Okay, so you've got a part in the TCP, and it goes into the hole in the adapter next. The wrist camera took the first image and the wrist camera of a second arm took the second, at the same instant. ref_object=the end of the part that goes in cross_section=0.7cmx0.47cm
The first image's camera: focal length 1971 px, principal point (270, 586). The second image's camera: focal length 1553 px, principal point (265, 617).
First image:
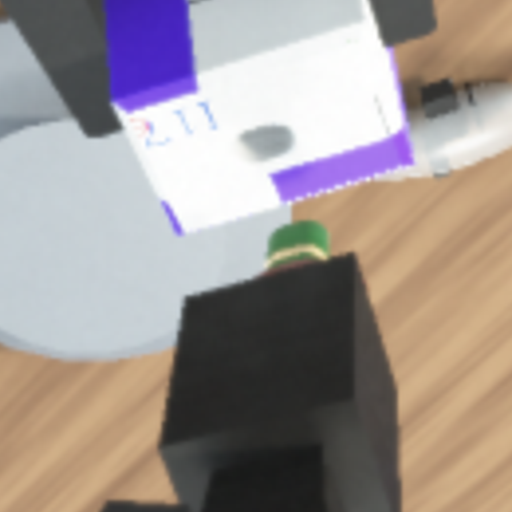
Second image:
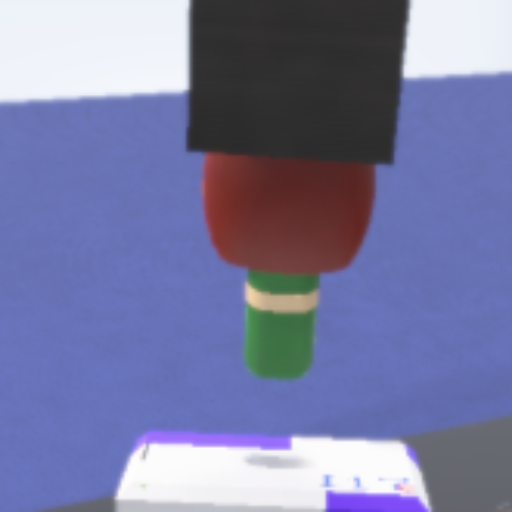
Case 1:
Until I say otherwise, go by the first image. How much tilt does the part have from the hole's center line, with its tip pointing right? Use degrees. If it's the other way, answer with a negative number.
+5
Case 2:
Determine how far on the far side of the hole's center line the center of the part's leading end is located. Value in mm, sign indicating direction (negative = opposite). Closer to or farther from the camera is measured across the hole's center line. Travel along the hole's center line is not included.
+8
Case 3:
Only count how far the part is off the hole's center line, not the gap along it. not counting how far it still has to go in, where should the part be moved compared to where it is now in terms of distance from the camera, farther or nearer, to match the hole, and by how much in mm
nearer, 8 mm
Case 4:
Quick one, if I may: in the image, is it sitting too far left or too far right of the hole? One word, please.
right
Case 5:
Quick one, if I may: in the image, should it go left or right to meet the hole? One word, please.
left
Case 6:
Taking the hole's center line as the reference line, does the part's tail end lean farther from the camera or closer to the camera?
Closer
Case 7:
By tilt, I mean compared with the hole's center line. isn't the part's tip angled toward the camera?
no
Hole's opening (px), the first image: (263, 146)
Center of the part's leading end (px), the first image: (298, 238)
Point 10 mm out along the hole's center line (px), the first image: (271, 207)
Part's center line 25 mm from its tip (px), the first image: (292, 336)
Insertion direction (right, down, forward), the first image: [-0.09, -0.80, 0.59]
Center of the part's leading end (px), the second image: (277, 367)
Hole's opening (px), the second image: (283, 460)
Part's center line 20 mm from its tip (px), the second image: (288, 186)
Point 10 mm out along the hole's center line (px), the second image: (288, 359)
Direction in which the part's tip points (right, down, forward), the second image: [-0.05, 0.73, 0.68]
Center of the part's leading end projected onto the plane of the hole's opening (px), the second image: (274, 439)
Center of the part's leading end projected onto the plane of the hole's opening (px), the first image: (291, 193)
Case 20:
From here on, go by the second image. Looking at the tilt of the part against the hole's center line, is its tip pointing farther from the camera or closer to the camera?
Farther
